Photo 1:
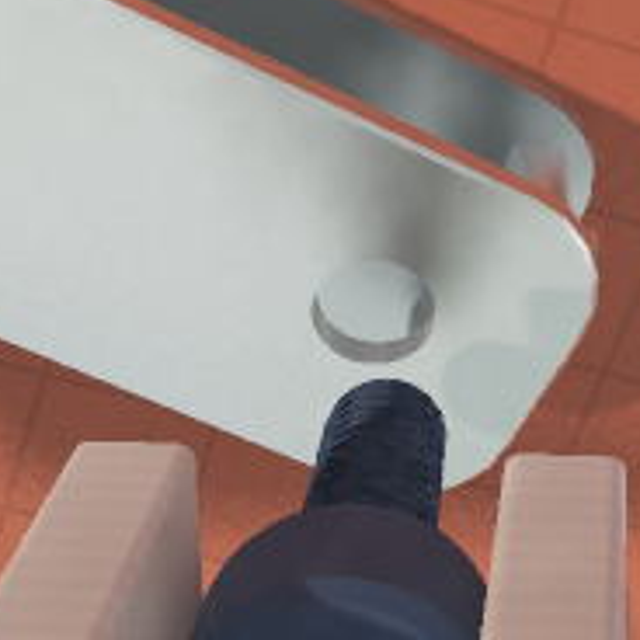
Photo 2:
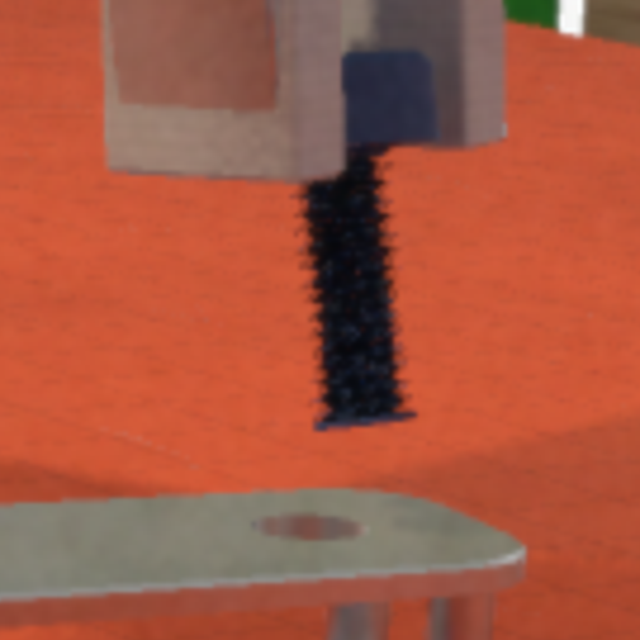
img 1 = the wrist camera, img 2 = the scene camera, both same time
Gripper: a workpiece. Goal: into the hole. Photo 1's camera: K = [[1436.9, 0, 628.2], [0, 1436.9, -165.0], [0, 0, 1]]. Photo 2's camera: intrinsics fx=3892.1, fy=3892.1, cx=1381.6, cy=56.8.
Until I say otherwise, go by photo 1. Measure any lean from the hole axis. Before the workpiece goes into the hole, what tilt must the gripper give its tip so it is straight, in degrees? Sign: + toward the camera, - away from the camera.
+13°
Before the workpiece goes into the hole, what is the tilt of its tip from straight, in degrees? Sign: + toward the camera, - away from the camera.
-13°
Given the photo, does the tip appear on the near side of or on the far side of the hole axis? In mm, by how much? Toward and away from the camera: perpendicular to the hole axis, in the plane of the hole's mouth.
2.8 mm to the far side
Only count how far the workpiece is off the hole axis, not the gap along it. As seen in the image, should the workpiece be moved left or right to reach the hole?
Left
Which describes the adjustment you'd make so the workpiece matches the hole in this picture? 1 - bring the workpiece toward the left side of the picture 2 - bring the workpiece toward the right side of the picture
1
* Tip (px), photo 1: (385, 433)
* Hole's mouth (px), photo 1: (373, 312)
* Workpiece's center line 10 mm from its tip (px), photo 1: (369, 521)
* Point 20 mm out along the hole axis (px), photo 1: (330, 539)
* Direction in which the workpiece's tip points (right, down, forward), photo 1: [-0.08, -0.10, 0.99]
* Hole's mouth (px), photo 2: (309, 527)
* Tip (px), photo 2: (365, 424)
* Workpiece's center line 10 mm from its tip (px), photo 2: (352, 293)
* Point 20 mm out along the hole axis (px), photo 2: (330, 266)
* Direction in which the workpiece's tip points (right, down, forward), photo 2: [0.11, 0.99, -0.03]
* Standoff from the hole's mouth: 8.2 mm
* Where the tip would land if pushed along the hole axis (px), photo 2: (357, 530)
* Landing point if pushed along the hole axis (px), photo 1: (398, 349)
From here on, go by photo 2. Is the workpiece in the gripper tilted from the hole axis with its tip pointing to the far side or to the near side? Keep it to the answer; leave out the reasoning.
Near side
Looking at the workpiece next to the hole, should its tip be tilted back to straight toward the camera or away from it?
Its tip should be tilted back away from the camera.
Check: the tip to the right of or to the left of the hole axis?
Right
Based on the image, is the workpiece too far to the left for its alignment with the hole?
No
